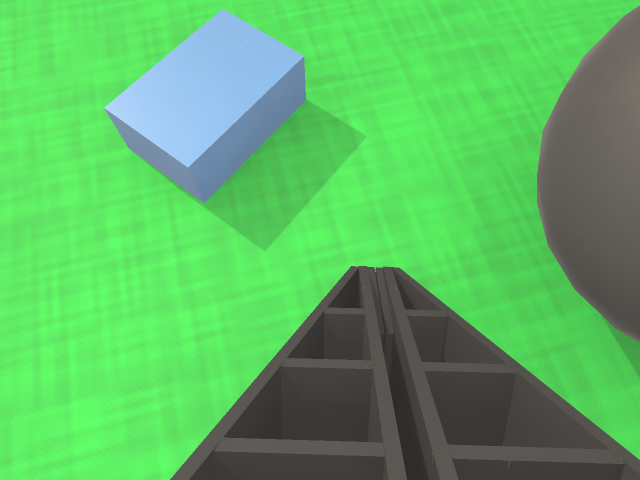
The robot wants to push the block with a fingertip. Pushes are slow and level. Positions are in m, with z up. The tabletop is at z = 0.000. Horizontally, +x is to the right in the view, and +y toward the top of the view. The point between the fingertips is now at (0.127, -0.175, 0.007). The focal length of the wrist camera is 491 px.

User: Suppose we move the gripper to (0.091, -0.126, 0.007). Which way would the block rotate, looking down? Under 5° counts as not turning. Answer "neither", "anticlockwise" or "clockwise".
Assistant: neither

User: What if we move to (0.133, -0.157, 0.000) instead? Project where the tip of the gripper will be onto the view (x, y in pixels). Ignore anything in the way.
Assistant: (393, 237)

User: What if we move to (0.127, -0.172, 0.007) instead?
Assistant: (371, 286)

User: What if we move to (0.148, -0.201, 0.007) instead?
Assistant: (488, 428)
